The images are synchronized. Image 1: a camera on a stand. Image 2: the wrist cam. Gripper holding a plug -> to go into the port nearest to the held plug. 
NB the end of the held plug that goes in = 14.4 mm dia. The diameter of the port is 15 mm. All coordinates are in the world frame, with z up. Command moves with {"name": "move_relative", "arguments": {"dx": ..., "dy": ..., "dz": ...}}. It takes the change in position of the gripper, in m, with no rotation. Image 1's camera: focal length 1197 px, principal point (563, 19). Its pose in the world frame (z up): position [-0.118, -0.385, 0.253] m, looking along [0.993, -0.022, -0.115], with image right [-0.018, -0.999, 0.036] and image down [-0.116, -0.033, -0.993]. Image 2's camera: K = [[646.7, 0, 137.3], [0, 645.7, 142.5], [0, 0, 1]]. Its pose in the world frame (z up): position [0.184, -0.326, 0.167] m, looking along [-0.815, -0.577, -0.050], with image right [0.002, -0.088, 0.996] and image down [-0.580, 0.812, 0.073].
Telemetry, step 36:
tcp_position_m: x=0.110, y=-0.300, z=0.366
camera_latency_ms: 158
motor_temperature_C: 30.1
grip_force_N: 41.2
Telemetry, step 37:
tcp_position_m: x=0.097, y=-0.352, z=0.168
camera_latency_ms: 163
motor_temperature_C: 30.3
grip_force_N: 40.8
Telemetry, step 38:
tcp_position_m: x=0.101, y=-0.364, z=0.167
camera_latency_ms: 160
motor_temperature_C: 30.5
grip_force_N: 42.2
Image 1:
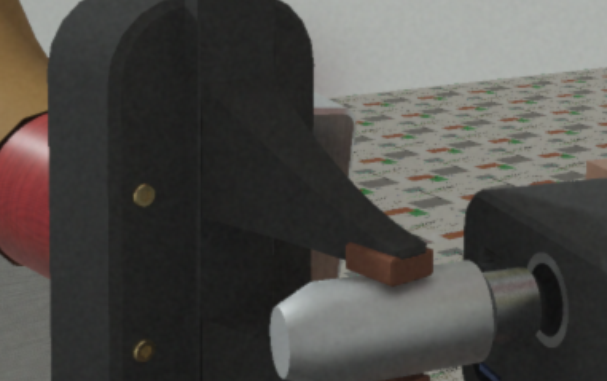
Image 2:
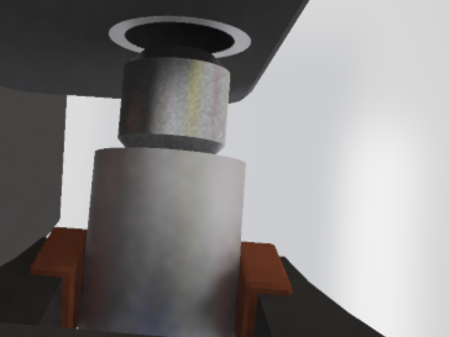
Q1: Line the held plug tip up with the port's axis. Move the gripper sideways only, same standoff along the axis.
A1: {"name": "move_relative", "arguments": {"dx": 0.000, "dy": 0.000, "dz": 0.000}}

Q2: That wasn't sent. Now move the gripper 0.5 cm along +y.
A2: {"name": "move_relative", "arguments": {"dx": 0.000, "dy": 0.005, "dz": 0.000}}

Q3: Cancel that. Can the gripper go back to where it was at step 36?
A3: {"name": "move_relative", "arguments": {"dx": 0.009, "dy": 0.064, "dz": 0.199}}
